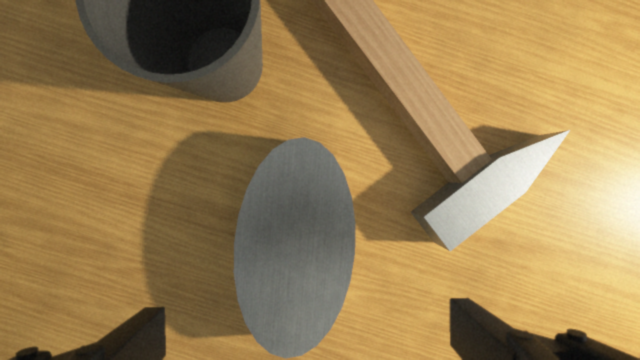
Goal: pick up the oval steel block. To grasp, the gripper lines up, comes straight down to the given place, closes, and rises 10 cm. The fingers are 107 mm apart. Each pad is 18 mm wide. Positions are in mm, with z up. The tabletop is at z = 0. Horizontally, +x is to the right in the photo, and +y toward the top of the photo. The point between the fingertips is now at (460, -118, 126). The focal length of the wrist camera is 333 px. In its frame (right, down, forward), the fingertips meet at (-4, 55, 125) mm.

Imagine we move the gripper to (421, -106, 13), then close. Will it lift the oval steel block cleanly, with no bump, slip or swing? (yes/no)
no

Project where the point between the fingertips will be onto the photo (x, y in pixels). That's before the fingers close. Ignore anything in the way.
(254, 237)

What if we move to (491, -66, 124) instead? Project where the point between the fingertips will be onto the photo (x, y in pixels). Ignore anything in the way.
(391, 189)

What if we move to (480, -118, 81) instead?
(348, 286)
